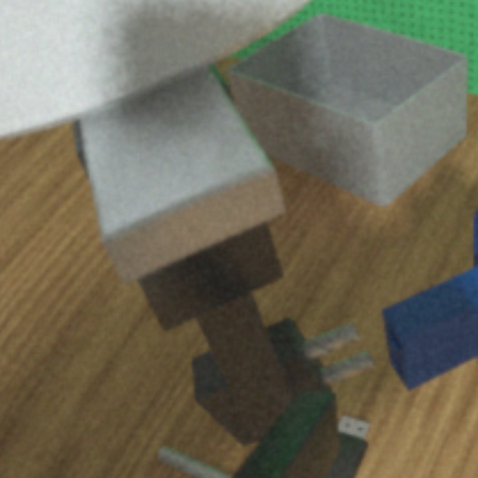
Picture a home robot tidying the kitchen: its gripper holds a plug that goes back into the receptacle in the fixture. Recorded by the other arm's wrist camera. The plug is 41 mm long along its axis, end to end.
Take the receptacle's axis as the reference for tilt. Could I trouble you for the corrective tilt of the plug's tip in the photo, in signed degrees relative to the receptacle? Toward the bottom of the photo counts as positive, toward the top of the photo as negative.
-4°
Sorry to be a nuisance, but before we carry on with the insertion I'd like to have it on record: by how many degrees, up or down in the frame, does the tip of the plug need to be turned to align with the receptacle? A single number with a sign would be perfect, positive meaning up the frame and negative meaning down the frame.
+4°
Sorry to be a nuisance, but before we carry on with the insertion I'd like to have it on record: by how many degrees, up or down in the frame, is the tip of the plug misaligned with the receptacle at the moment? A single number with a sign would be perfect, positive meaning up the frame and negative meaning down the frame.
-4°
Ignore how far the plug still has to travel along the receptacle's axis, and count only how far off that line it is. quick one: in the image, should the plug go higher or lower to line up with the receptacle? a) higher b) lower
b
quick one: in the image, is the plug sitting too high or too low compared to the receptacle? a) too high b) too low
a
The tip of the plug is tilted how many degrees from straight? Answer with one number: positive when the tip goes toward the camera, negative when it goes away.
+17°
